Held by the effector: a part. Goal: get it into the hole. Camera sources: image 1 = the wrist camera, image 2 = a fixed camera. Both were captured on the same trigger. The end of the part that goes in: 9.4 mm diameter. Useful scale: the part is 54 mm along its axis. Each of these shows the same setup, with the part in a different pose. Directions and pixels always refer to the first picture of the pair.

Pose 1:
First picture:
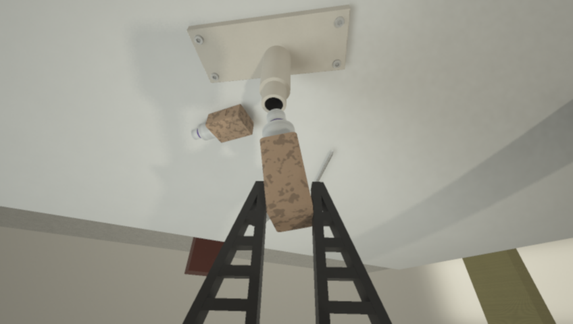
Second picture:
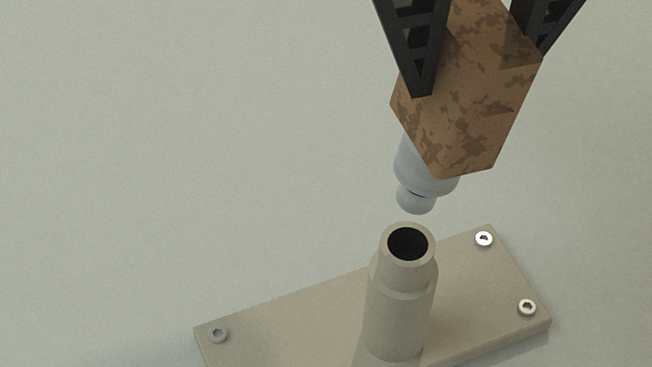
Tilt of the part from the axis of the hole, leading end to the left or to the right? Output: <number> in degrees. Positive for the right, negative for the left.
-9
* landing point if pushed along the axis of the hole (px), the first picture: (276, 99)
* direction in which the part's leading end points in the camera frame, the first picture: [-0.14, -0.82, 0.55]
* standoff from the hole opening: 12.2 mm

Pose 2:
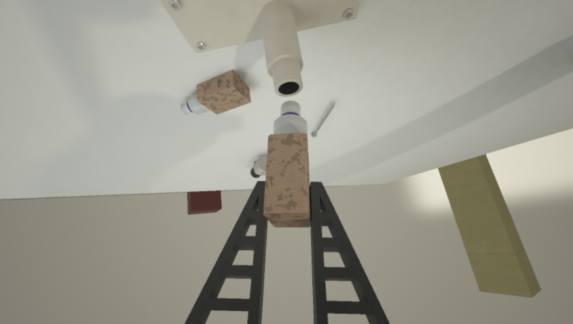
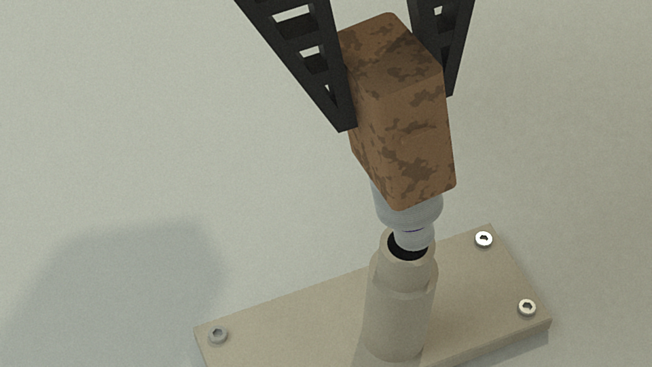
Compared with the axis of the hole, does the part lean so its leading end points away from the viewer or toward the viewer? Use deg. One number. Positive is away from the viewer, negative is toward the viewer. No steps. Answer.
11
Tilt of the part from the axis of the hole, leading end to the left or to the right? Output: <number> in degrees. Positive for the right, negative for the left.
8
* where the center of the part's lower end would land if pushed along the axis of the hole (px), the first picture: (288, 92)
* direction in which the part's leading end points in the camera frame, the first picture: [0.02, -0.90, 0.44]
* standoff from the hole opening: 7.9 mm

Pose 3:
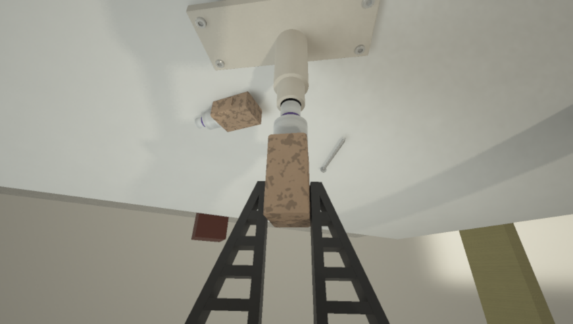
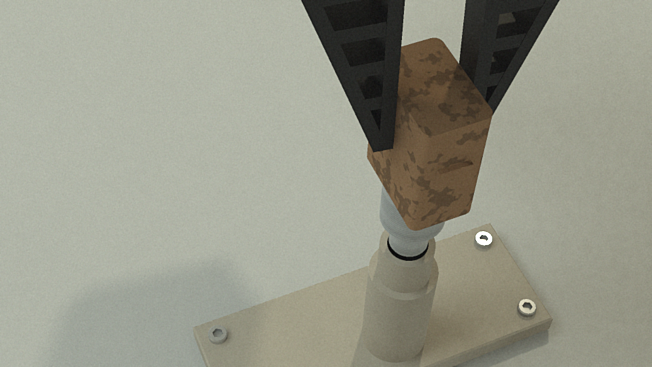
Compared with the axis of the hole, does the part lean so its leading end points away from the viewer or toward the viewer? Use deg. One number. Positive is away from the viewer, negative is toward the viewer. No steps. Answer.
0
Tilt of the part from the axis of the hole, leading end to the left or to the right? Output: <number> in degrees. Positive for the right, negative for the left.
0
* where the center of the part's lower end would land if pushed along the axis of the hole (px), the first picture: (290, 105)
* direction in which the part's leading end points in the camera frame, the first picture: [0.02, -0.90, 0.44]
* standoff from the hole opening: 1.1 mm

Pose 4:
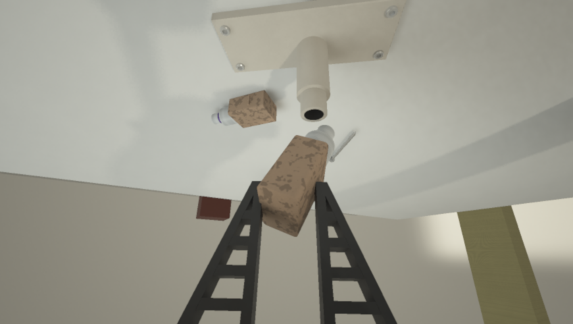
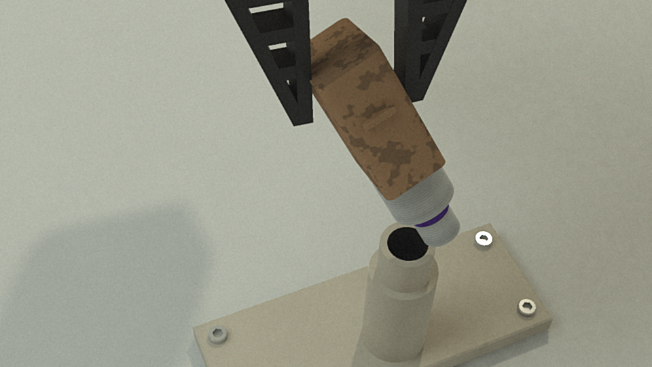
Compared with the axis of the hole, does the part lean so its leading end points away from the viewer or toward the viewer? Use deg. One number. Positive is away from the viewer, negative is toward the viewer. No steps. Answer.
28
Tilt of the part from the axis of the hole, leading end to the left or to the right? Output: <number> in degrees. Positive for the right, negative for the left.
20
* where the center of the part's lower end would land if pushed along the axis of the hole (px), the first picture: (325, 119)
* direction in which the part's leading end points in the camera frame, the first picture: [0.43, -0.63, 0.64]
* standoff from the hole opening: 7.6 mm
